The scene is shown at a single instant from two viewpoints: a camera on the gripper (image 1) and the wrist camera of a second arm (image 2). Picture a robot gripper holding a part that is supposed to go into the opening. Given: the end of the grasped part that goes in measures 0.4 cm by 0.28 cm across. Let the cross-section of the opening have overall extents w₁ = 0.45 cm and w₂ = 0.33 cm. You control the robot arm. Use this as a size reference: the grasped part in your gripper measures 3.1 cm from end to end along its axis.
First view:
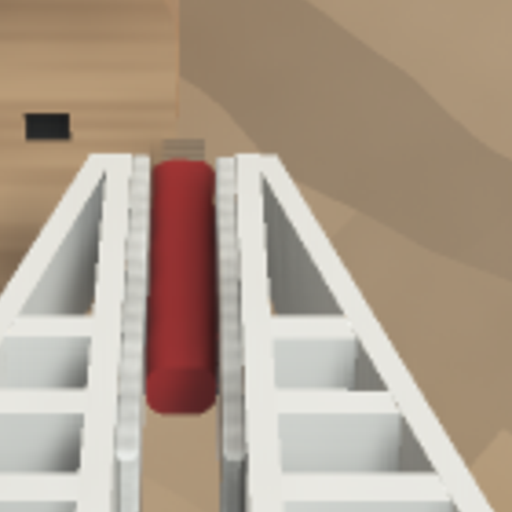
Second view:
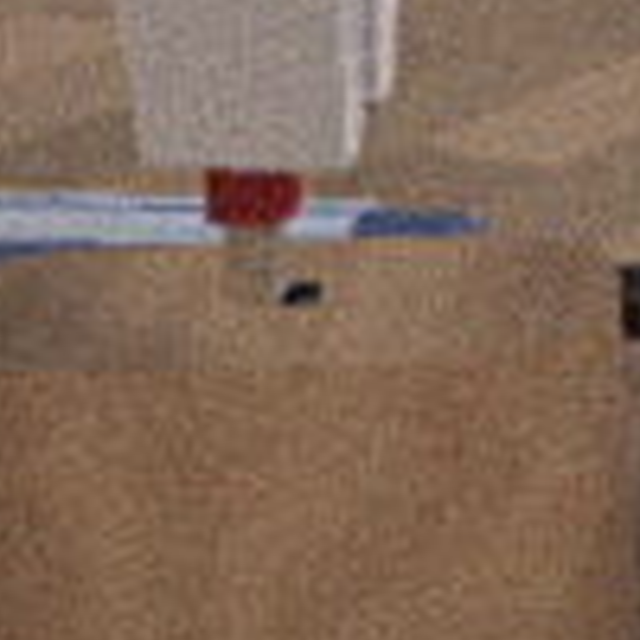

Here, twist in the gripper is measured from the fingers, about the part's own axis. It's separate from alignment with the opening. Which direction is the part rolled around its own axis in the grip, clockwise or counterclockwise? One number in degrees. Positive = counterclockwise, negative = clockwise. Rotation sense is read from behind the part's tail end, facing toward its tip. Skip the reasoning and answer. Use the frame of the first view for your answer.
0
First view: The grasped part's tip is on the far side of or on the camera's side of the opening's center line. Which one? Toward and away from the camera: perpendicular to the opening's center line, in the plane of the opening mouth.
camera's side
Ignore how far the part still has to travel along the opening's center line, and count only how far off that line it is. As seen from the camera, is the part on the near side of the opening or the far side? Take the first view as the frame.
near
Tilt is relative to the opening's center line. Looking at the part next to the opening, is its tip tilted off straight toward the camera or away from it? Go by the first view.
Its tip is tilted off away from the camera.
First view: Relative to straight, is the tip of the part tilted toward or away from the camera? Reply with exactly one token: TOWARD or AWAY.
AWAY
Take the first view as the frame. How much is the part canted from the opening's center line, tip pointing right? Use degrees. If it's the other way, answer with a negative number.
0
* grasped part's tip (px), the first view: (183, 150)
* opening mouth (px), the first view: (47, 126)
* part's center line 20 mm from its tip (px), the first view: (182, 293)
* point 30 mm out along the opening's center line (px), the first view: (16, 357)
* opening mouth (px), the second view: (292, 293)
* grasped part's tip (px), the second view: (257, 296)
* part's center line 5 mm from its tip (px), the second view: (253, 209)
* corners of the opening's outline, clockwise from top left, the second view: (270, 282), (325, 280), (314, 305), (258, 306)
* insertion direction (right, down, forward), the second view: [0.09, 0.93, 0.37]
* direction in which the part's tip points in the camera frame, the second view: [0.05, 0.92, 0.38]
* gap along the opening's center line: 4.3 mm
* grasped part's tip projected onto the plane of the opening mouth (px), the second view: (264, 370)
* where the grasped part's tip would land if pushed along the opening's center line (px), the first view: (183, 122)
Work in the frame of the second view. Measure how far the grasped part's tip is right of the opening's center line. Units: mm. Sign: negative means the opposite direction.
-2.0
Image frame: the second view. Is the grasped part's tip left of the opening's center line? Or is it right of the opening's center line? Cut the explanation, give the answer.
left
